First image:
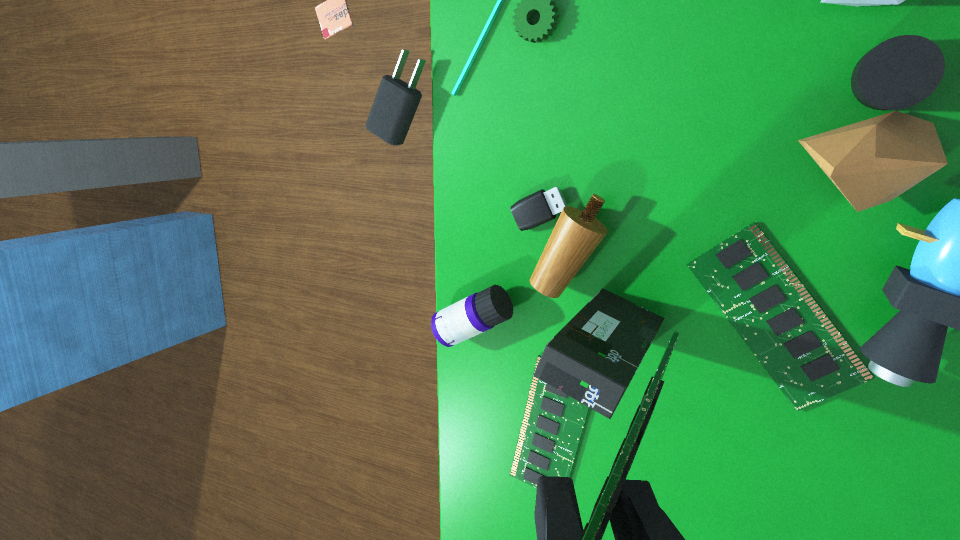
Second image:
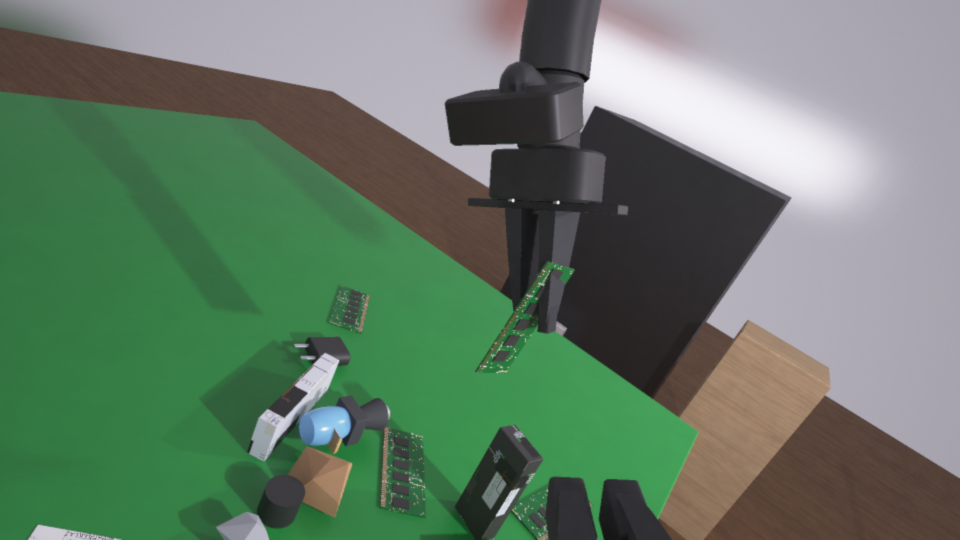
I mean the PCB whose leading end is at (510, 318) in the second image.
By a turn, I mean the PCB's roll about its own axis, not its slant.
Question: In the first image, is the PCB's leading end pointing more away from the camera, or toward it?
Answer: Toward

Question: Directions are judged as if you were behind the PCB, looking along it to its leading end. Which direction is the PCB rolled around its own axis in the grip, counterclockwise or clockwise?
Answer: Counterclockwise
